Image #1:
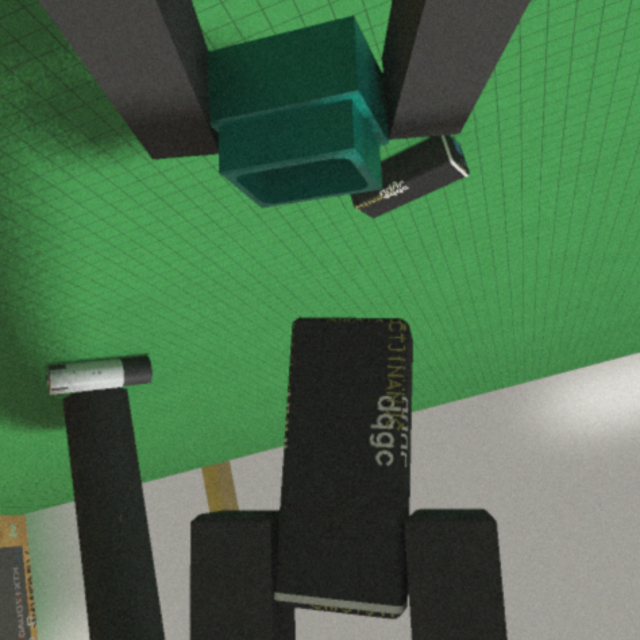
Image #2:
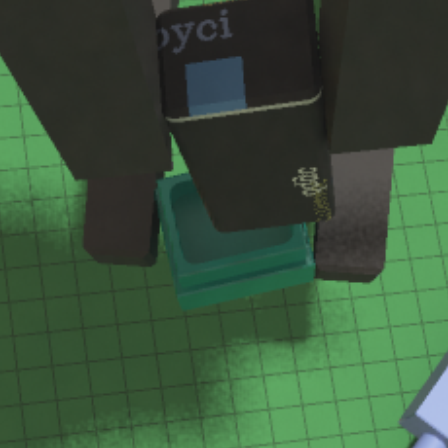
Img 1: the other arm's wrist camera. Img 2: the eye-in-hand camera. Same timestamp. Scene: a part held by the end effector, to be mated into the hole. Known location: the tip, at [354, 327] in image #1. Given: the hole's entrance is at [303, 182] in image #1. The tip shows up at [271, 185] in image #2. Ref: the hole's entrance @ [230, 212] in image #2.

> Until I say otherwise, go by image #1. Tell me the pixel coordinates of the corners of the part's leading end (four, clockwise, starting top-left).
[296, 316], [403, 318], [408, 336], [310, 334]

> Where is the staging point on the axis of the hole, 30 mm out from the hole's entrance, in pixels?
[308, 346]

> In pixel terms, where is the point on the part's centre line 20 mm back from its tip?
[349, 442]

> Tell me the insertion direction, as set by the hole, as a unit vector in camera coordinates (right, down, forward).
[-0.02, -0.97, 0.24]

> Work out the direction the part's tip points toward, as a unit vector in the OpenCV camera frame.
[0.08, -0.96, 0.28]

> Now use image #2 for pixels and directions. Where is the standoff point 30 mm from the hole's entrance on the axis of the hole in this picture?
[222, 160]

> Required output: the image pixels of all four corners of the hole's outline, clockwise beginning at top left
[166, 185], [277, 158], [296, 240], [184, 267]

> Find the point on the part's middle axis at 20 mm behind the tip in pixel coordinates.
[258, 135]

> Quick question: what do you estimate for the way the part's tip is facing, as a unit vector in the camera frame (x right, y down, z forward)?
[0.19, 0.18, 0.96]

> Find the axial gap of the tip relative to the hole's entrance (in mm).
26 mm

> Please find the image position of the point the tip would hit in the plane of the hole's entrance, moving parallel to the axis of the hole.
[272, 228]

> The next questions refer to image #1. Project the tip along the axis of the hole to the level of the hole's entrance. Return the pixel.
[347, 185]

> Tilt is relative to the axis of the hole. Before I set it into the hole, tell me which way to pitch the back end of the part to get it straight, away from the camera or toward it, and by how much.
Away from the camera by 3°

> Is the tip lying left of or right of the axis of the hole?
right

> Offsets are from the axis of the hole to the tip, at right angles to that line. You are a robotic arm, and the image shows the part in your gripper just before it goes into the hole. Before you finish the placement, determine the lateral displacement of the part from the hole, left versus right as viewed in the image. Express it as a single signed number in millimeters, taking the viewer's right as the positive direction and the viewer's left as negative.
+8 mm

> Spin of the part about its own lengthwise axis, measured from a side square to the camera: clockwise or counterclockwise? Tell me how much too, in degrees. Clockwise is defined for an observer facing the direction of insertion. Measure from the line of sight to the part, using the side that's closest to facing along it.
counterclockwise, 8°

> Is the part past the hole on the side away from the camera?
Yes

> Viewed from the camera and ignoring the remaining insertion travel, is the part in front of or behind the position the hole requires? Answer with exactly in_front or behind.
behind

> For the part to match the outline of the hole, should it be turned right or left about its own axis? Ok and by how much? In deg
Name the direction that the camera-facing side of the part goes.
left, 8°

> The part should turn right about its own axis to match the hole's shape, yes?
no

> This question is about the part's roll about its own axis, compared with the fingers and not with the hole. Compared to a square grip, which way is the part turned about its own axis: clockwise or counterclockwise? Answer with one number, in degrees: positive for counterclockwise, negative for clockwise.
0

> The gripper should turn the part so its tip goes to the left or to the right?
So the tip goes to the left.

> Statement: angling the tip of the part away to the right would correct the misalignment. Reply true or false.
false

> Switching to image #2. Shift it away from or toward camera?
Away

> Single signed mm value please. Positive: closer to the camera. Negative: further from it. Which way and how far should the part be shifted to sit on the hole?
-4
